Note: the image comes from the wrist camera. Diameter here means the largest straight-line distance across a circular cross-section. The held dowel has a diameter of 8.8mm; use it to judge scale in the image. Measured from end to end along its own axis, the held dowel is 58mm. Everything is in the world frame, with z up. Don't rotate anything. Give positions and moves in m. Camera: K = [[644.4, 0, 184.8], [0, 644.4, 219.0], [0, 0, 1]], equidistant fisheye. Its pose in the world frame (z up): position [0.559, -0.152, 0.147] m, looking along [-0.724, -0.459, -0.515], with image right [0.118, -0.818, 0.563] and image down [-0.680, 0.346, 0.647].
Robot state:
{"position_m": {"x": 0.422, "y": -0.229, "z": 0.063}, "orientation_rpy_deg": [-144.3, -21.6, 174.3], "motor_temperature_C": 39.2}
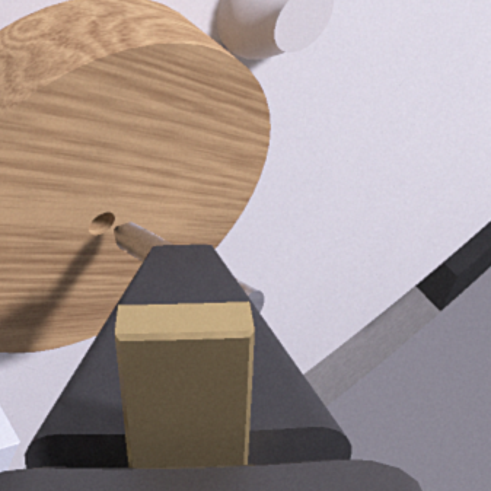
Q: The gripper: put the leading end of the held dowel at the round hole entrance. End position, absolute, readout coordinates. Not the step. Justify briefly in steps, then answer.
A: Now at {"x": 0.422, "y": -0.229, "z": 0.063}
Move by {"x": 0.000, "y": 0.003, "z": -0.005}
x: 0.422 + 0.000 = 0.422
y: -0.229 + 0.003 = -0.226
z: 0.063 - 0.005 = 0.058
Answer: {"x": 0.422, "y": -0.226, "z": 0.058}
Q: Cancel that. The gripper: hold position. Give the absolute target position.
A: {"x": 0.422, "y": -0.229, "z": 0.063}
